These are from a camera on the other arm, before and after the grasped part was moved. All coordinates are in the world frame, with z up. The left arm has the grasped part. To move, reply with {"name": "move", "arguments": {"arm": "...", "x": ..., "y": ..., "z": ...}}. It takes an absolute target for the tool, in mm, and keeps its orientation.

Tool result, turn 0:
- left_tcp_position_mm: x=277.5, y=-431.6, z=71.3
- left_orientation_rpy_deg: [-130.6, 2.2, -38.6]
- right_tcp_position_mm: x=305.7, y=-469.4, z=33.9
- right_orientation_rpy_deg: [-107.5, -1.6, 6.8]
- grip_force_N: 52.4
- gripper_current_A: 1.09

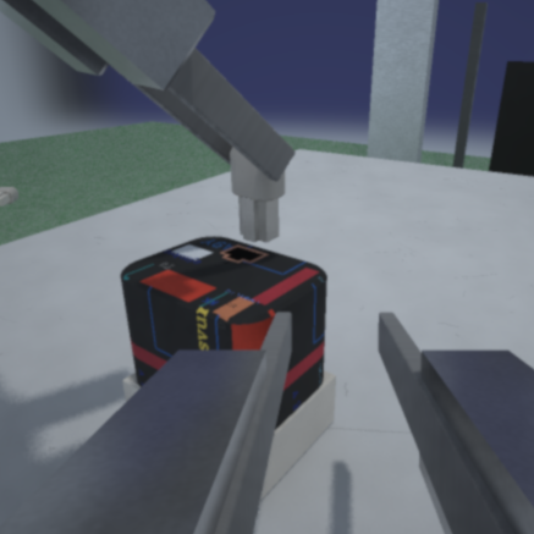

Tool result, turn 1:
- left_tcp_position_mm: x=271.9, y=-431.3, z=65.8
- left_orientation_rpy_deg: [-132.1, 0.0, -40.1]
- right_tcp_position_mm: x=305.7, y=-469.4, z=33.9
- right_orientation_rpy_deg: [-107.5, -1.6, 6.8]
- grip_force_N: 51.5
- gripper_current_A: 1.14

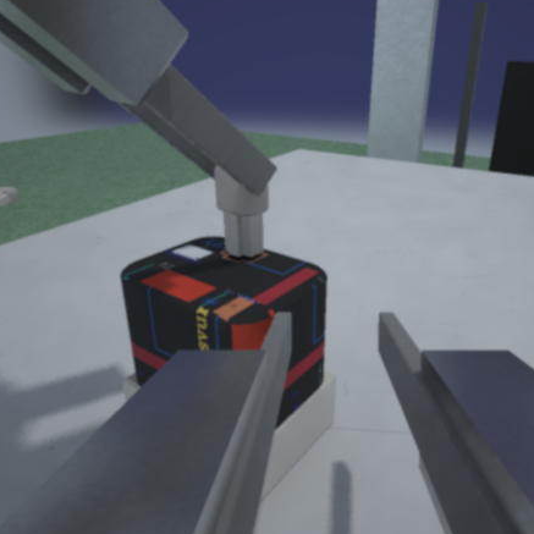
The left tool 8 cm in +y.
{"name": "move", "arguments": {"arm": "left", "x": 271.9, "y": -351.3, "z": 65.8}}
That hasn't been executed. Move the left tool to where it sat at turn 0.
{"name": "move", "arguments": {"arm": "left", "x": 277.5, "y": -431.6, "z": 71.3}}
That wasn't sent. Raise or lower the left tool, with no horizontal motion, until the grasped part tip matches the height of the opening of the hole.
{"name": "move", "arguments": {"arm": "left", "x": 271.9, "y": -431.3, "z": 64.7}}
